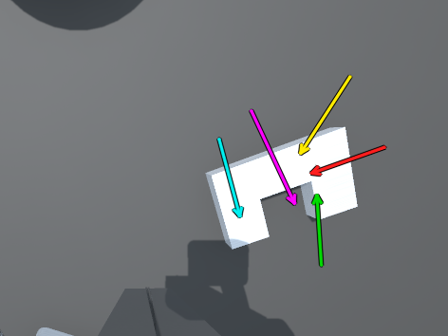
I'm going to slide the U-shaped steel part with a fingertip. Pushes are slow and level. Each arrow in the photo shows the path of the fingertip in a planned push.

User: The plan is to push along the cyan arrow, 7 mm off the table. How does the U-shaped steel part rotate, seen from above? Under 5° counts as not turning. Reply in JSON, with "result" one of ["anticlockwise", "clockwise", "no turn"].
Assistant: {"result": "anticlockwise"}
